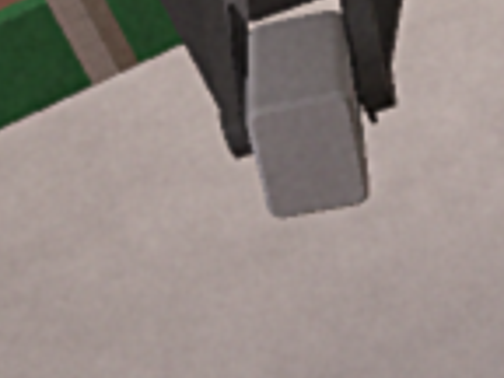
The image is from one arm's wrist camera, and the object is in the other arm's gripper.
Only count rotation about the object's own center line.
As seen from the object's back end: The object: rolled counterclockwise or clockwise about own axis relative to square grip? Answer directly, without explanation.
Counterclockwise
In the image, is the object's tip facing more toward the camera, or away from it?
Toward
